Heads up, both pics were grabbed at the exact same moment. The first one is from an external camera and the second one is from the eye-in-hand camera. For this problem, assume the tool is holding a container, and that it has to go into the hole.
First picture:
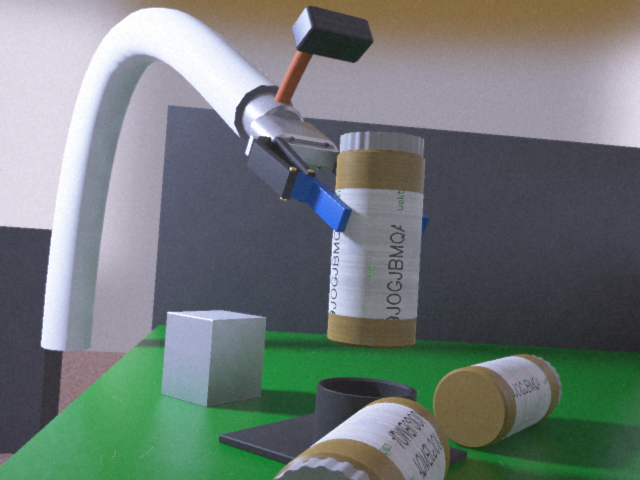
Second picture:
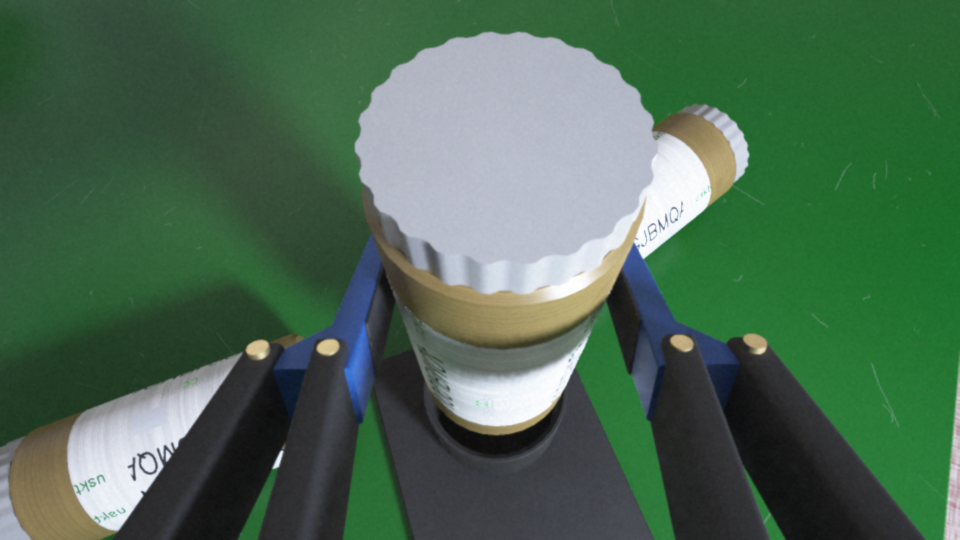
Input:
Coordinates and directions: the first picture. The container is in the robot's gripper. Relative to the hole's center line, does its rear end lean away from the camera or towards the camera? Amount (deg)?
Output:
towards, 1 degree
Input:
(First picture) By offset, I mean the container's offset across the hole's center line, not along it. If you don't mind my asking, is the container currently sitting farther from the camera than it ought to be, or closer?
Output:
closer
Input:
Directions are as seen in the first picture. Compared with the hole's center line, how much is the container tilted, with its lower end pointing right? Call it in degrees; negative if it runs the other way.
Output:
1
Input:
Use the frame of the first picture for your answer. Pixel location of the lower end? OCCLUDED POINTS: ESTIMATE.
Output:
(370, 342)
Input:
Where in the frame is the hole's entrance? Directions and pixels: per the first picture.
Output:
(366, 386)
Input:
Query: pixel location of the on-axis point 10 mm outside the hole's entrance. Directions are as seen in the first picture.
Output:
(367, 372)
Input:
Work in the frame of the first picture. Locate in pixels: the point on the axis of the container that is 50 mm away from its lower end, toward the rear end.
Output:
(374, 272)
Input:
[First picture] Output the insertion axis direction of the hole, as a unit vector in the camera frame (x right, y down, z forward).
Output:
[-0.07, 1.00, -0.01]
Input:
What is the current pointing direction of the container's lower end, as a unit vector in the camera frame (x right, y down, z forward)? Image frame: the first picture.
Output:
[-0.06, 1.00, -0.01]
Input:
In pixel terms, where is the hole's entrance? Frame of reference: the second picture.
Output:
(494, 386)
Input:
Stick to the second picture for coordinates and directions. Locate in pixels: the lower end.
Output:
(495, 362)
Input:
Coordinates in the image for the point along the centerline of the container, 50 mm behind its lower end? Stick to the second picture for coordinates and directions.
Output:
(497, 318)
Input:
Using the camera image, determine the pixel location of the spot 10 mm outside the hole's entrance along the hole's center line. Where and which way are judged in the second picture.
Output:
(494, 380)
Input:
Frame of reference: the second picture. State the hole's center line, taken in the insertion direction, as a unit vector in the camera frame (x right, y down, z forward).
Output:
[0.03, 0.47, 0.88]
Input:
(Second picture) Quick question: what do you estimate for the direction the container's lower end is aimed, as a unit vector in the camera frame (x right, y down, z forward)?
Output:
[0.01, 0.47, 0.88]
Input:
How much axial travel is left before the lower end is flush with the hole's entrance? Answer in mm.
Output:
32 mm
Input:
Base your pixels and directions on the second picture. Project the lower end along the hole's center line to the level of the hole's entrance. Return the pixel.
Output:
(495, 383)
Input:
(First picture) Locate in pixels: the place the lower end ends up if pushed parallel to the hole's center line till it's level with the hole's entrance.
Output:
(367, 387)
